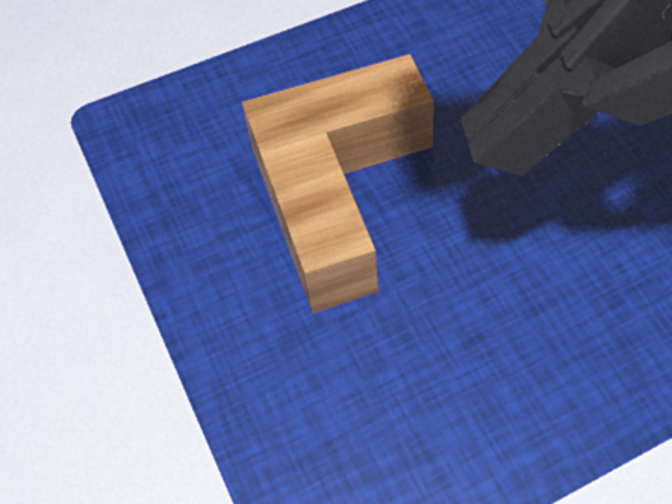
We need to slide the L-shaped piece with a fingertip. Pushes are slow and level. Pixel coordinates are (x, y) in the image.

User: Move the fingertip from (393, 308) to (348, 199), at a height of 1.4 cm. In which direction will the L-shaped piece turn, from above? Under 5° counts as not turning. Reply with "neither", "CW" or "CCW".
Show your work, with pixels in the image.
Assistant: In the image, it goes mostly up.
The center of mass is at (331, 166).
The push's line passes through the center of mass.
Pushing up, through the center of mass, slides it with almost no turn.
Answer: neither
